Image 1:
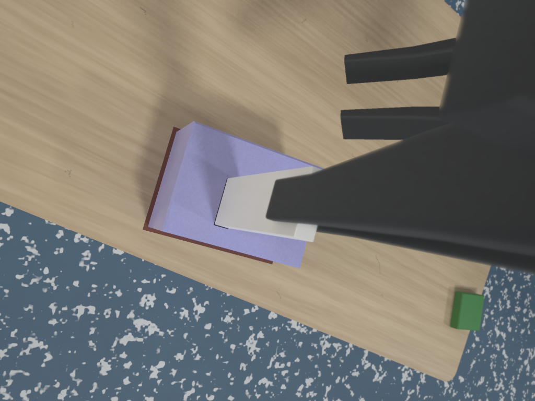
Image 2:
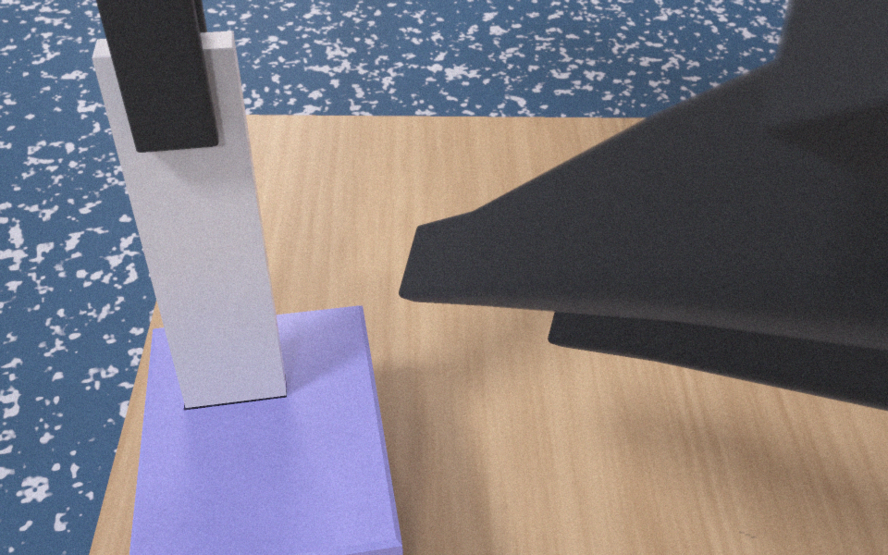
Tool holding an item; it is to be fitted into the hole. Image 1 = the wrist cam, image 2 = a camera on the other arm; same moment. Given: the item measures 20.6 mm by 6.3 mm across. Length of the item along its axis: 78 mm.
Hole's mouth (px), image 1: (227,203)
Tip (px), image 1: (227,203)
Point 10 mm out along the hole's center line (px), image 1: (234,203)
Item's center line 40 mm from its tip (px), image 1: (262,203)
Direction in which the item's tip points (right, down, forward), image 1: [-0.38, 0.00, 0.92]
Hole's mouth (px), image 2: (235,391)
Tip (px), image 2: (236,391)
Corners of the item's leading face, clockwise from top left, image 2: (186,386), (285,374), (286,396), (185,408)
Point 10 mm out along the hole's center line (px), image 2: (228,358)
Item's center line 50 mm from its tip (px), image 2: (195,195)
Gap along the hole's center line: 0.2 mm
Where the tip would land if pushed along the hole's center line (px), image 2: (236,391)
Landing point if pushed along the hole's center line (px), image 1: (227,203)

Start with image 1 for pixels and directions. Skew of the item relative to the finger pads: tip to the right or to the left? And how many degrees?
0°
